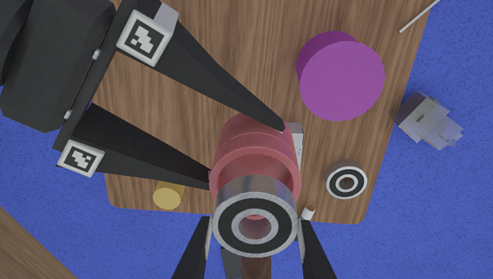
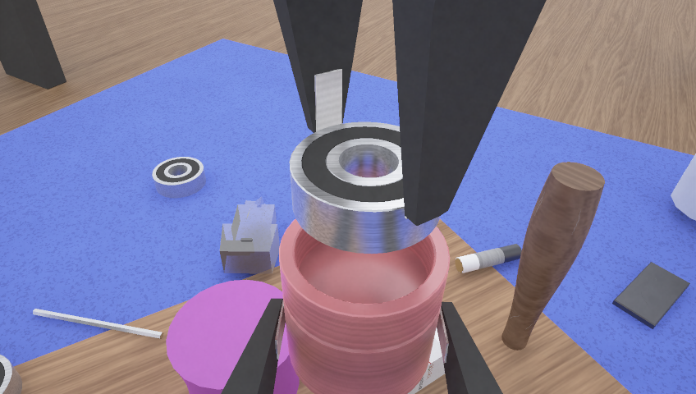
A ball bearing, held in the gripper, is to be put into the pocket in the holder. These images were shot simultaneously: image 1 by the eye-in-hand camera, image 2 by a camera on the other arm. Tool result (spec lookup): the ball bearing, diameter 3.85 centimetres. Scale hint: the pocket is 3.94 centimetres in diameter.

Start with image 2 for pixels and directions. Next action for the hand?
It's lined up and straight, so guide it straight in.
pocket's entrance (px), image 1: [255, 186]
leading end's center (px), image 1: [255, 208]
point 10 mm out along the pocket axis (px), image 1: [255, 199]
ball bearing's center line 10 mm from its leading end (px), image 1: [254, 222]
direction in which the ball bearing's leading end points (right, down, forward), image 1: [0.03, -0.48, 0.88]
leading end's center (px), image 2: [366, 201]
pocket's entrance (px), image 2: [364, 247]
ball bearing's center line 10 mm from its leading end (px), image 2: [368, 169]
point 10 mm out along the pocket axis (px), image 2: [365, 220]
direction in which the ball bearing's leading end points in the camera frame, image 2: [-0.02, 0.79, 0.62]
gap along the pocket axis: 17 mm
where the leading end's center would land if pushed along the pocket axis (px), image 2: [364, 247]
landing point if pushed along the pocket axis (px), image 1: [255, 186]
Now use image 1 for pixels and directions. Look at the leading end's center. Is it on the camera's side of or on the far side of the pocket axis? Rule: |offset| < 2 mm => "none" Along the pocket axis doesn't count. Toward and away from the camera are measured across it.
none
